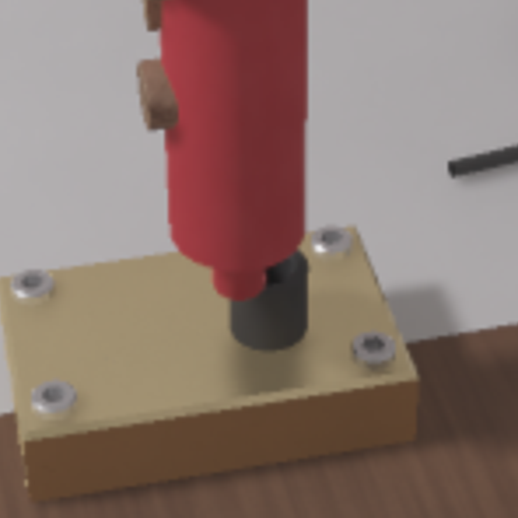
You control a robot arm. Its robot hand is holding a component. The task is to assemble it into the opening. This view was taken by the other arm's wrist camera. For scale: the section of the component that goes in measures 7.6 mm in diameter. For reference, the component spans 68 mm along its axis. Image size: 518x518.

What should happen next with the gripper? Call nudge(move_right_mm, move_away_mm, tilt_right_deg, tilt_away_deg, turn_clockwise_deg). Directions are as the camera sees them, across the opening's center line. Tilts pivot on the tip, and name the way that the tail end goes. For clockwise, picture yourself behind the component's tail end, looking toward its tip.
nudge(4.3, 8.2, 0, 0, 0)
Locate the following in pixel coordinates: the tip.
[238, 284]
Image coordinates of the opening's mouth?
[268, 266]
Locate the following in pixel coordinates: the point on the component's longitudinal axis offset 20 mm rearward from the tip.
[236, 173]
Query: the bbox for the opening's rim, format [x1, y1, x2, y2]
[241, 249, 294, 283]
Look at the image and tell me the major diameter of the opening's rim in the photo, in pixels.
53 px
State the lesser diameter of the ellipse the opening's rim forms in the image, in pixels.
34 px
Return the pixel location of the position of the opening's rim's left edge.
[241, 266]
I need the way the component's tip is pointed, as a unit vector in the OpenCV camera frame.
[0.03, 0.78, 0.63]
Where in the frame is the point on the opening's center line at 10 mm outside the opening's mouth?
[267, 213]
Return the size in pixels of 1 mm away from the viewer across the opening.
4.4
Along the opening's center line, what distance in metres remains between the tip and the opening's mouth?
0.0037 m
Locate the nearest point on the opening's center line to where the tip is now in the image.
[268, 247]
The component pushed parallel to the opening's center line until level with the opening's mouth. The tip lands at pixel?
[239, 303]
